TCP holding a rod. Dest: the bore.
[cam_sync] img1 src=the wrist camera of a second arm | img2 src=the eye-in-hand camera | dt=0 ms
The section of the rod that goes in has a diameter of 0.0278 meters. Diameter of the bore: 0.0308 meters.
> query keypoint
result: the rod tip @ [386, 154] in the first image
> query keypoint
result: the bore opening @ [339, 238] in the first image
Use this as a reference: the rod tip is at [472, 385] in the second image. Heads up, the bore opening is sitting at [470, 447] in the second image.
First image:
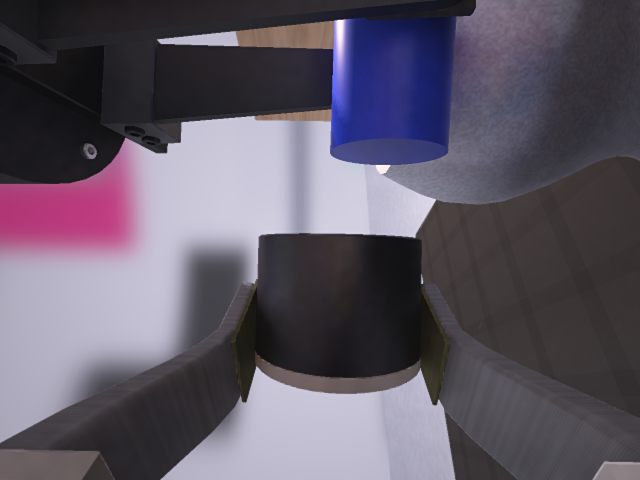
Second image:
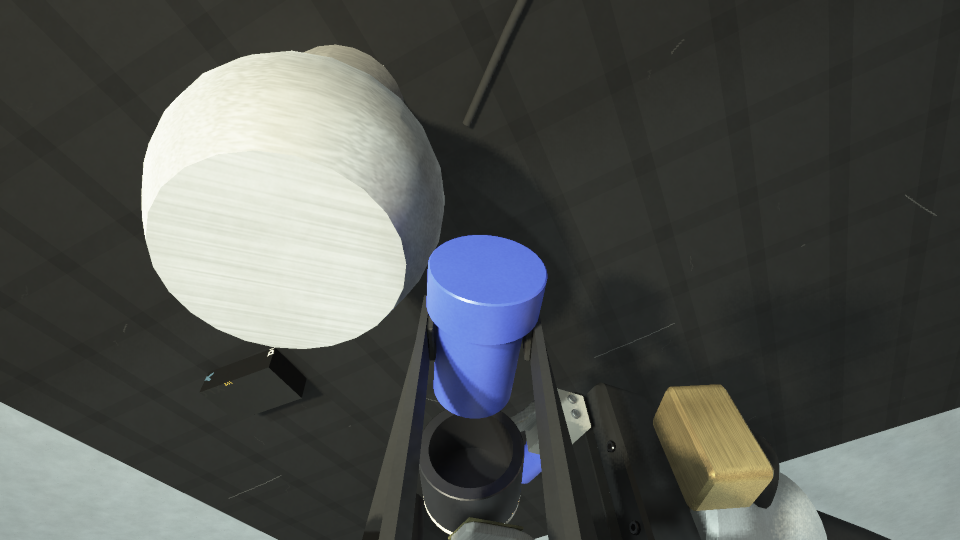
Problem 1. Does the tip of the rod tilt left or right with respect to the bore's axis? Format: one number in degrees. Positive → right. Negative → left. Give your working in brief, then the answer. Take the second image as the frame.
Tip at [472, 385]
50 mm back along its center line: [487, 273]
If it were straight, that would be at [470, 274]
The difference has a component of 16.3 px right
At about 3.41 px/mm, that's 16.3 / 3.41 = 4.8 mm
Its rear end leans asin(4.8 / 50) = 6° that way, so its tip points left
Answer: -6

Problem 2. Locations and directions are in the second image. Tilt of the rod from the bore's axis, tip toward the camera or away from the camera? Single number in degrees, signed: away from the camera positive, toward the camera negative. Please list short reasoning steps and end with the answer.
If it were straight, the rod would be seen about 39° from end-on
It's seen about 40° from end-on
Its rear end leans 40 - 39 = 1° away from the camera, so its tip points toward the camera
Answer: -1

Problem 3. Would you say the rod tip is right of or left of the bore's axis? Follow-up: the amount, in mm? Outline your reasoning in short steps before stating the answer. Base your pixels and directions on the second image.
Tip at [472, 385], bore at [470, 447]
Gap along the axis ≈ 20.7 mm
Pushed straight in, it lands at [473, 420]
Its miss has a component of 2.6 px right
Scale that way ≈ 2.67 px/mm
Offset = 2.6 / 2.67 = 1.0 mm
Answer: right, 1.0 mm

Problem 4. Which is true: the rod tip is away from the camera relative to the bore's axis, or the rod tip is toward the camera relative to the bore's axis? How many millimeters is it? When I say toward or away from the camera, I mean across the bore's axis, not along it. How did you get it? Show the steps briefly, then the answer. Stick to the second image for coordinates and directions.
The second image: tip at [472, 385], bore at [470, 447]
The first image: tip at [386, 154], bore at [339, 238]
Let g be the gap along the axis, d the offset away from the second image's camera, and s the offset to the right in the second image
s ≈ 1.0 mm
In the second image it looks 20.5 mm out along the axis: 0.53 g + 0.85 d = 20.5
In the first image it looks 20.7 mm out along the axis: 1.0 g + 0.04 s = 20.7
Solving: g = 20.7 mm, d = 11.2 mm
Answer: away, 11.2 mm
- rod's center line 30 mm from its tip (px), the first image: [392, 26]
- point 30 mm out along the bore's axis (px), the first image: [341, 118]
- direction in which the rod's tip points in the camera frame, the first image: [-0.03, 1.00, 0.07]
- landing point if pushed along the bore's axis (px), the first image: [385, 238]
